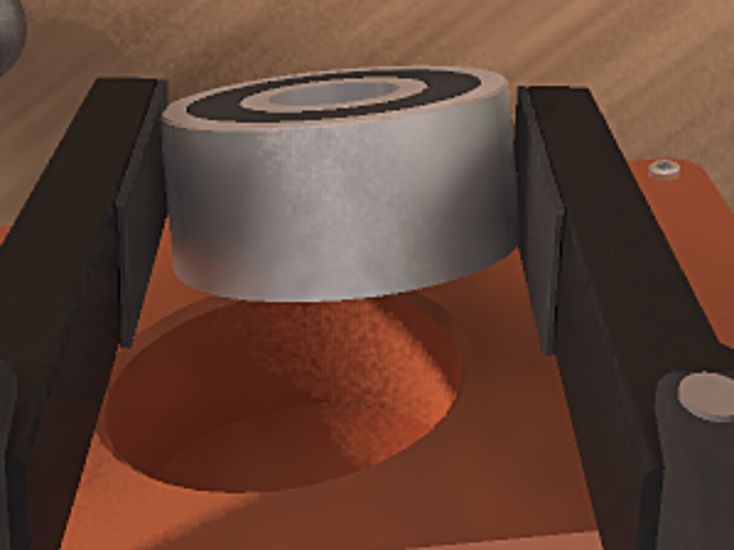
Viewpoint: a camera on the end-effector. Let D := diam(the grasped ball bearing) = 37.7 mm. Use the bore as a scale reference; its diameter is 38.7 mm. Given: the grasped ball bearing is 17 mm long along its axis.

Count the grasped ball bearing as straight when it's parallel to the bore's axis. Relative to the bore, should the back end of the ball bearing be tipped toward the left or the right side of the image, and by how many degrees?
Toward the left side, 2.1 degrees
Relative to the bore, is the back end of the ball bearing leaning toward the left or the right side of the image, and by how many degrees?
Toward the right side, 2.1 degrees
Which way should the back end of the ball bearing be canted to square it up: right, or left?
It should be canted left.
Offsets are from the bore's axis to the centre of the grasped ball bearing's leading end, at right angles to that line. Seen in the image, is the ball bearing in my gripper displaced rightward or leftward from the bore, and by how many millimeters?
Rightward, 9 mm
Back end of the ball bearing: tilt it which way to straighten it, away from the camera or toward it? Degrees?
Toward the camera, 11.0°
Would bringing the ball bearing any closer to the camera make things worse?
No
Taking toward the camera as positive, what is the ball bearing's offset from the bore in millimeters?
-2 mm
